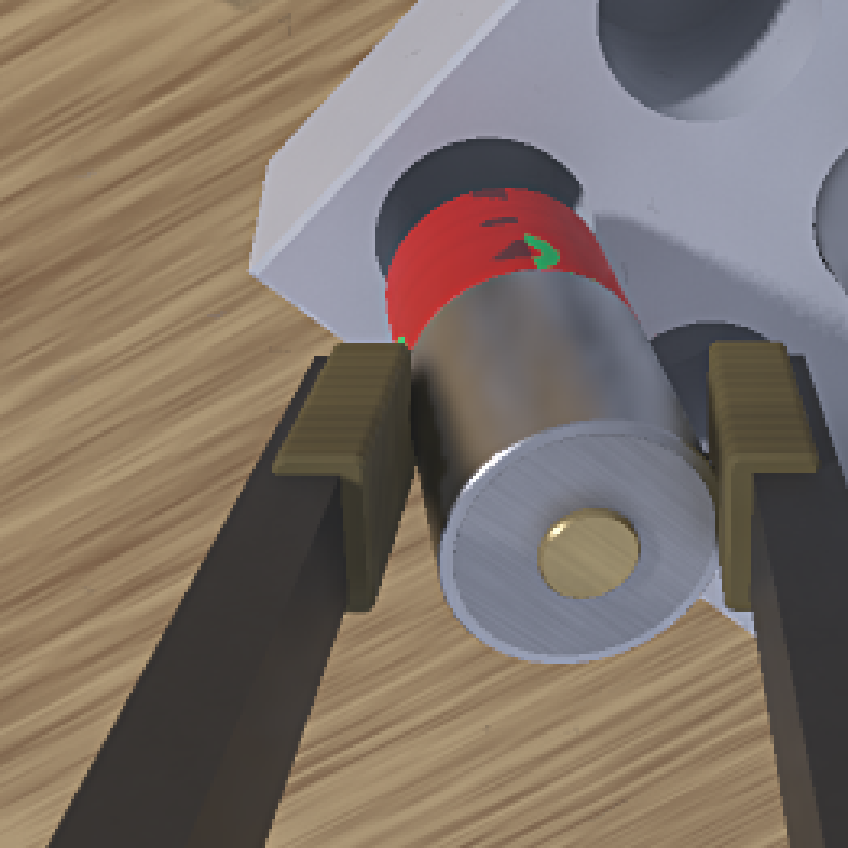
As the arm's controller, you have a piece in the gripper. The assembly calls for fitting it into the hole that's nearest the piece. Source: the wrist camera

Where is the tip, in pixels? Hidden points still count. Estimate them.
x=497, y=288
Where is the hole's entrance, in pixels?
x=486, y=239
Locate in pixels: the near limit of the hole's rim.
x=471, y=138
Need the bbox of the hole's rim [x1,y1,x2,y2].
[375, 138, 594, 335]
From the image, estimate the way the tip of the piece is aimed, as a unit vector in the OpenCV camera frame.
[-0.24, -0.42, 0.88]
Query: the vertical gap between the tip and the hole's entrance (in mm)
8
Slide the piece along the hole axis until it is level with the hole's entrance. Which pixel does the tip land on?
x=492, y=257
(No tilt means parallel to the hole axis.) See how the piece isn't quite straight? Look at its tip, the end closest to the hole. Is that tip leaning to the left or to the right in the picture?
Left
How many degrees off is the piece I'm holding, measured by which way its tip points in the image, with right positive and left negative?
-5°
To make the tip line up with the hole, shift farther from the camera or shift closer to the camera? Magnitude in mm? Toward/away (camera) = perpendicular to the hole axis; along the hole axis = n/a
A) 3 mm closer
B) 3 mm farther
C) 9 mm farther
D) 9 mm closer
A
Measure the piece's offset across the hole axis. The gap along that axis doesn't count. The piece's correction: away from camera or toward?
Toward the camera.
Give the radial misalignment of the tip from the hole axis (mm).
3
